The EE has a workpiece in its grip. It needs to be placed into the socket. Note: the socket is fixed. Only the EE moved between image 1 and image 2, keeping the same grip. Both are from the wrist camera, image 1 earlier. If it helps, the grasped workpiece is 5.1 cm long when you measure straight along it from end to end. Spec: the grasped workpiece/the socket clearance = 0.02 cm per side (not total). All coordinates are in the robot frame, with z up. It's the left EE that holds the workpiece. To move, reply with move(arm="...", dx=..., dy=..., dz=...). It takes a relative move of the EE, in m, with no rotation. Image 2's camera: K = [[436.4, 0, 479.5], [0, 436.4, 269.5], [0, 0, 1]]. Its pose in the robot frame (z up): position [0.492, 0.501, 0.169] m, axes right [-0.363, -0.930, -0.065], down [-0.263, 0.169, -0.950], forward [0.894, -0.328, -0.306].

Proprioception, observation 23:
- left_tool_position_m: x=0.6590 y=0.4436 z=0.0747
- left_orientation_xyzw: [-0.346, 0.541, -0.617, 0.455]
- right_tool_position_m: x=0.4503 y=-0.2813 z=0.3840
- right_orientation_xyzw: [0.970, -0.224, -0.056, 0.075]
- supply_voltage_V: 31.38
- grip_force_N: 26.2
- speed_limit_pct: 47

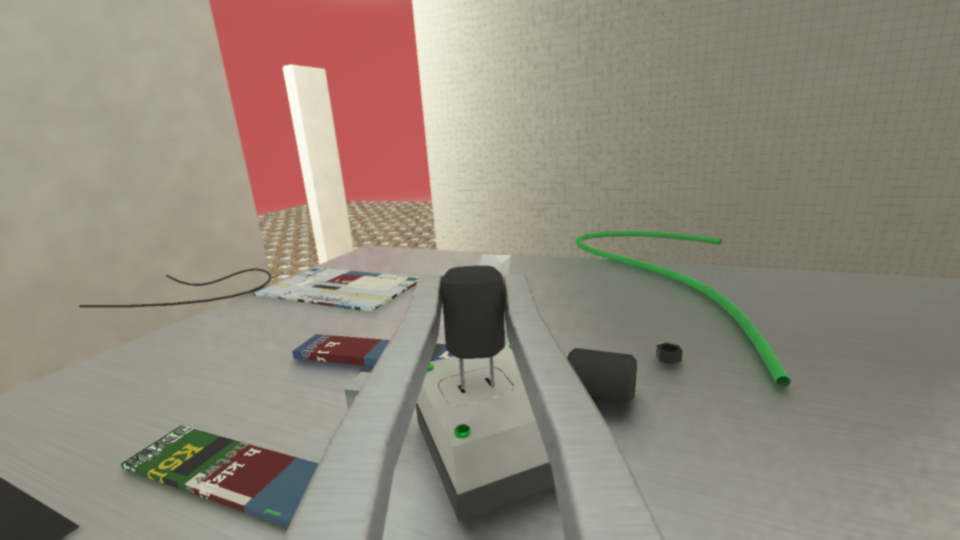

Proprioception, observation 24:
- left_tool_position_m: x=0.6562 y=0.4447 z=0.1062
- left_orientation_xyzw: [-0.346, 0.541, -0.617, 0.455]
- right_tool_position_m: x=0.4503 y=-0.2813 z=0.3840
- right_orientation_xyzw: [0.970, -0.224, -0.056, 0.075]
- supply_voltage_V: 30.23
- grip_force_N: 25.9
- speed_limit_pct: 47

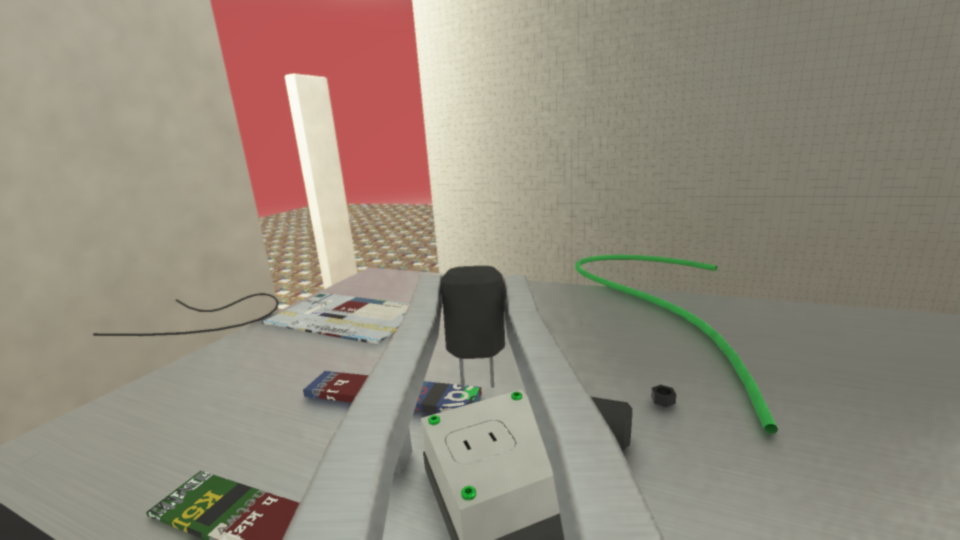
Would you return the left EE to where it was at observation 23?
move(arm="left", dx=0.0028, dy=-0.0011, dz=-0.0315)
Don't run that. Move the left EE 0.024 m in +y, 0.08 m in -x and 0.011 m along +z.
move(arm="left", dx=-0.0800, dy=0.0240, dz=0.0110)
